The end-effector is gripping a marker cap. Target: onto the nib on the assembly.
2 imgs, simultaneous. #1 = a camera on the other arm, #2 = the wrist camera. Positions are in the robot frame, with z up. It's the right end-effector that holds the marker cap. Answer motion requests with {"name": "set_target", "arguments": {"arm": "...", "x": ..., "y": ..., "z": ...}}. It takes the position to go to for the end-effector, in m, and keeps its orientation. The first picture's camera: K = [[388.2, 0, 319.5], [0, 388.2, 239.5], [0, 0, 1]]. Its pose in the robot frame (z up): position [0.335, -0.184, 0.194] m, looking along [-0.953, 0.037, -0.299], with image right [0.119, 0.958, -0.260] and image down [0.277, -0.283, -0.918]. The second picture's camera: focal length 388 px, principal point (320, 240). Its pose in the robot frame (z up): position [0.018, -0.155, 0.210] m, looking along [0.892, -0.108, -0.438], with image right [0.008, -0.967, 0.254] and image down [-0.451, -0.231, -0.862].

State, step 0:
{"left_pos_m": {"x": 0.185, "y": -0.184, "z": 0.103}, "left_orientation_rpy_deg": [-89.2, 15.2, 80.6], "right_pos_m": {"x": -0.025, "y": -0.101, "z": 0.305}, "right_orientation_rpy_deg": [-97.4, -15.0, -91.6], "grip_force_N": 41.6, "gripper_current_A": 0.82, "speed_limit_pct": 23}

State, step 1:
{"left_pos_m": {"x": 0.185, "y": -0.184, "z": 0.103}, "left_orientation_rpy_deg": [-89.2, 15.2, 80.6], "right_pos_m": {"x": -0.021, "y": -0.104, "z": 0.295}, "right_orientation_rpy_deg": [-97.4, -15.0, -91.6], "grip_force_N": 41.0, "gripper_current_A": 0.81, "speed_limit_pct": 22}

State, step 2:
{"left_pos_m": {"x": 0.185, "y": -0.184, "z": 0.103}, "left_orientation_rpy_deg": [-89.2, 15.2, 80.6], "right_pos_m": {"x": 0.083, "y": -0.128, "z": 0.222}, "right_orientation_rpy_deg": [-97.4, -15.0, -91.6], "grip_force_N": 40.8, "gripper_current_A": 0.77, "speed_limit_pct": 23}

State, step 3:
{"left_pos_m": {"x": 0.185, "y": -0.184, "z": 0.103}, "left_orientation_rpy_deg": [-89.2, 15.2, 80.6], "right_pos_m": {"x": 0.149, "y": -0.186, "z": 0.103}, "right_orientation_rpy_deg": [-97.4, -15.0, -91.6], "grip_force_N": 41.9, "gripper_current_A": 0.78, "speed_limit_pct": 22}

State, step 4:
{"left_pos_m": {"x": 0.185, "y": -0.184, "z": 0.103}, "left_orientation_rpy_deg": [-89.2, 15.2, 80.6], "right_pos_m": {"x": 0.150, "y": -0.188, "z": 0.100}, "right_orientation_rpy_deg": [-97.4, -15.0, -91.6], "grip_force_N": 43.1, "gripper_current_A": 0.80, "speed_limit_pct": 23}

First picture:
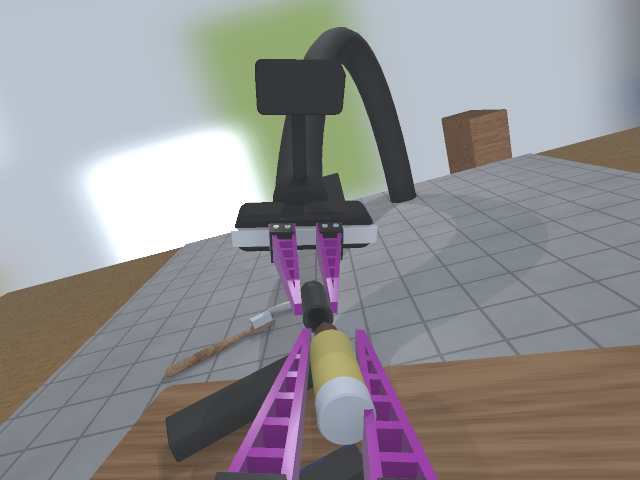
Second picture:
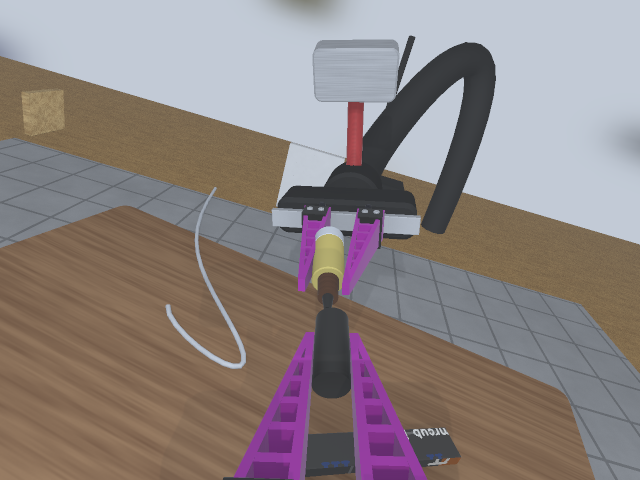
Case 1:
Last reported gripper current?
0.80 A
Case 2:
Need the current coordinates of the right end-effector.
{"x": 0.150, "y": -0.188, "z": 0.100}
